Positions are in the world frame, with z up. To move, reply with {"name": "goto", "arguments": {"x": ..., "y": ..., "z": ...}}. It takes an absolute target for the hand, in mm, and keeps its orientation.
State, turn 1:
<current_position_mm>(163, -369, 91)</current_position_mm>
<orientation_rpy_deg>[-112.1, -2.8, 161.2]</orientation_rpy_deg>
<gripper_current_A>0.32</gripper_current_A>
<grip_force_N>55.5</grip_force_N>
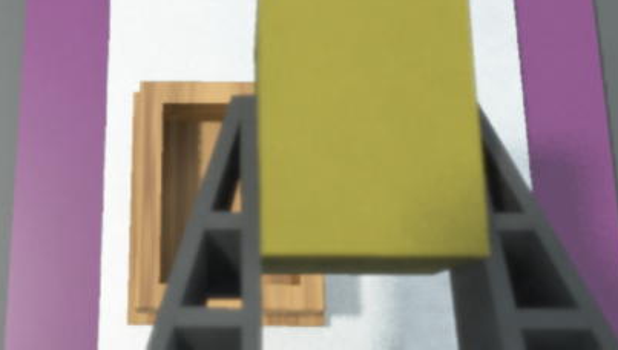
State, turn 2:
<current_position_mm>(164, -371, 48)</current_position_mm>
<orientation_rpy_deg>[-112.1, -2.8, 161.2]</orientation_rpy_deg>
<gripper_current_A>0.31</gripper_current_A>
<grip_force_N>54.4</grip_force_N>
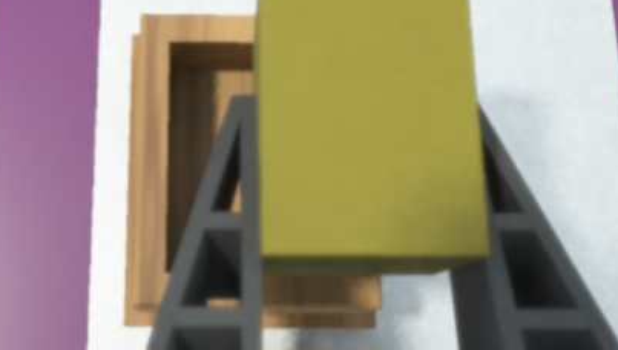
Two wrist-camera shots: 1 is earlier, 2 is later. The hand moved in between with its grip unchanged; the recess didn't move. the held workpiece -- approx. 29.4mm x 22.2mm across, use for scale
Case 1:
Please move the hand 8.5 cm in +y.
{"name": "goto", "arguments": {"x": 164, "y": -286, "z": 48}}
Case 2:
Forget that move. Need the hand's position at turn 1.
(163, -369, 91)
